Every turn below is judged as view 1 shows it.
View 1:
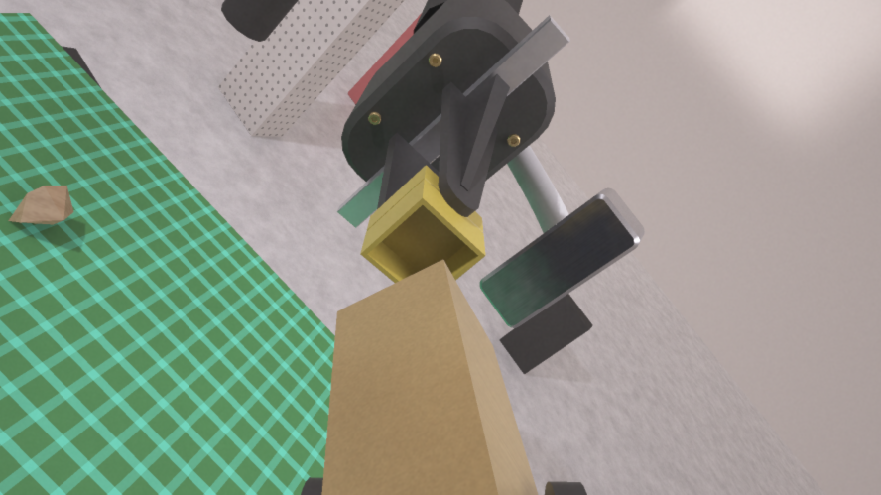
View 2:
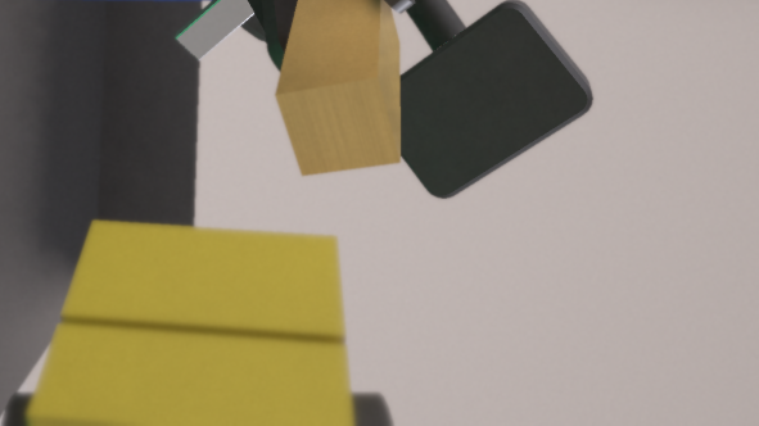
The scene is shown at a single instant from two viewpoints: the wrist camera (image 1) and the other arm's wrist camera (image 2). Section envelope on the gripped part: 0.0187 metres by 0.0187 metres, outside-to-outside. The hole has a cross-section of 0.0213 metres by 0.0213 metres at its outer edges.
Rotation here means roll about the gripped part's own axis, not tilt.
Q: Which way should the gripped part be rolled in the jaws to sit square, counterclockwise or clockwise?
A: Clockwise
